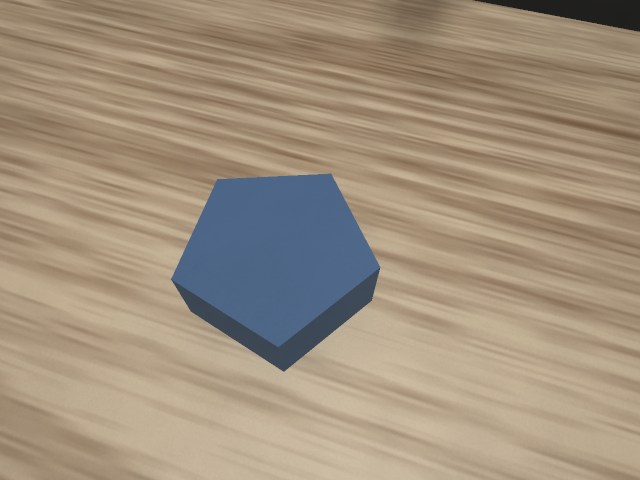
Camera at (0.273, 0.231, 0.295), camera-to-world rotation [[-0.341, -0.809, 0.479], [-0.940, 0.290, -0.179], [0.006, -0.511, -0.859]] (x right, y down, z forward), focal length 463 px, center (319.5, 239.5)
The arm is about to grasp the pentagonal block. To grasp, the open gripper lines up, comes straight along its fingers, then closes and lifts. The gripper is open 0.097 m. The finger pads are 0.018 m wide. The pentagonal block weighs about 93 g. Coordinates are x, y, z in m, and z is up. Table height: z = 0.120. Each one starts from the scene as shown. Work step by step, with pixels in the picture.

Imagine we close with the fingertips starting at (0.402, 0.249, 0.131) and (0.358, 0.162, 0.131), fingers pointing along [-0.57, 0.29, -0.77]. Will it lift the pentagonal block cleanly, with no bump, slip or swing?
Open fingertips: (176, 203) and (402, 227)
Their height above the table: 0.011 m
Way in: clear.
The fingers overlap it by 0.020 m from their tips.
Width at the pads: 0.053 m
Once gripped, the pads press on it about 20° from head-on.
Weight: about 93 g
Center of mass: (278, 263)
The pads can hold that.
Answer: Yes.

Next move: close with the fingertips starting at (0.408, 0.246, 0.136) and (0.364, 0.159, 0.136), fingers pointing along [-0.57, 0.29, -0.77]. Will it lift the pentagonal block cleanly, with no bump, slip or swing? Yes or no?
Open fingertips: (177, 183) and (405, 207)
Their height above the table: 0.016 m
Way in: clear.
The fingers overlap it by 0.012 m from their tips.
Width at the pads: 0.048 m
Once gripped, the pads press on it about 20° from head-on.
Weight: about 93 g
Center of mass: (278, 263)
The pads can hold that.
Answer: Yes
